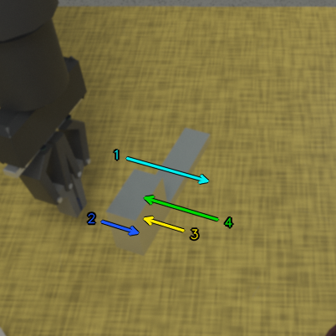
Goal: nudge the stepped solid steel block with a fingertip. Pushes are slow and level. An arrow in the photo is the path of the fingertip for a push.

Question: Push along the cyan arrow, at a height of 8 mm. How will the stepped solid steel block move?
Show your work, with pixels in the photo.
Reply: The push goes from [127, 158] to [207, 180].
In the photo, it goes mostly right.
The center of mass is at [151, 198]. Projected to the push's height, it's at [152, 206].
The push's line passes above the center of mass.
Pushing right, above the center of mass, turns it clockwise.
Answer: It slides, and turns clockwise by about 45° (seen from above).
